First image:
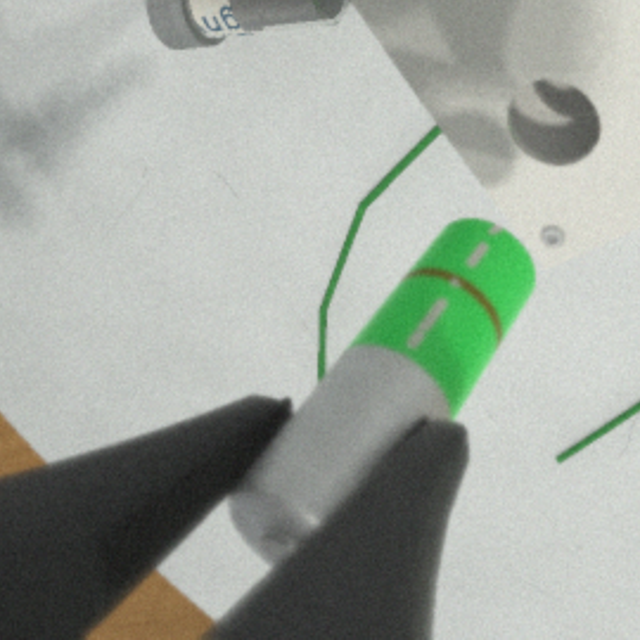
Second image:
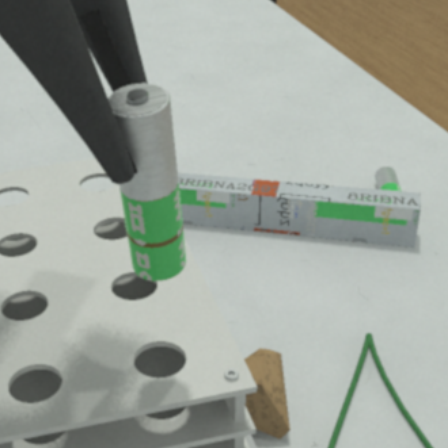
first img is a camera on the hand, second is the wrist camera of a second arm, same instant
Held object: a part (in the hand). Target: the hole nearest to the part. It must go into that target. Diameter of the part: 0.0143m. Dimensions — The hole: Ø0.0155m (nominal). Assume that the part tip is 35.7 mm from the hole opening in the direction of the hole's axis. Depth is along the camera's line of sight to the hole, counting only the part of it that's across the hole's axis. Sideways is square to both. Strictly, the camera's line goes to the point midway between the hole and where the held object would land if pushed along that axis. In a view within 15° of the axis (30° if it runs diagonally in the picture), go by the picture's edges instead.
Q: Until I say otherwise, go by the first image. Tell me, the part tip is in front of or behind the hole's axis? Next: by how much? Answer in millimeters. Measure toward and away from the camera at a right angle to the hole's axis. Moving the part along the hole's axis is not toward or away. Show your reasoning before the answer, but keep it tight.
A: The first image: tip at (486, 262), hole at (553, 123)
The second image: tip at (159, 262), hole at (159, 359)
Let g be the gap along the axis, d the offset away from the first image's camera, and s the offset to the right in the first image
s ≈ -0.3 mm
In the first image it looks 20.3 mm out along the axis: 0.51 g + 0.86 d = 20.3
In the second image it looks 24.8 mm out along the axis: 0.73 g - 0.49 d + 0.47 s = 24.8
Solving: g = 35.8 mm, d = 2.4 mm
=> Behind, 2.4 mm
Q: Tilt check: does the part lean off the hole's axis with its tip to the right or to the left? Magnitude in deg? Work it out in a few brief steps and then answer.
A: Tip at (486, 262)
50 mm back along its center line: (288, 545)
If it were straight, that would be at (354, 565)
The difference has a component of 69.5 px to the left
At about 10.78 px/mm, that's 69.5 / 10.78 = 6.4 mm
Its rear end leans asin(6.4 / 50) = 7° that way, so its tip points to the right
=> Right, 7°
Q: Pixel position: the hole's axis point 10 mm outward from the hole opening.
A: (538, 154)
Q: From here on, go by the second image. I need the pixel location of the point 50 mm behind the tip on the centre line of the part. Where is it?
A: (137, 98)
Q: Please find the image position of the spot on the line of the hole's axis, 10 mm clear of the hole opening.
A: (158, 332)
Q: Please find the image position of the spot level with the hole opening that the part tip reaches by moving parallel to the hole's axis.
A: (165, 363)
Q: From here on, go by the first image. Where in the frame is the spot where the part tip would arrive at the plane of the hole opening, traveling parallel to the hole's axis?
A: (546, 134)
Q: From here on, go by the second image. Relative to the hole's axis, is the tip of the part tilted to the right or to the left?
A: Right
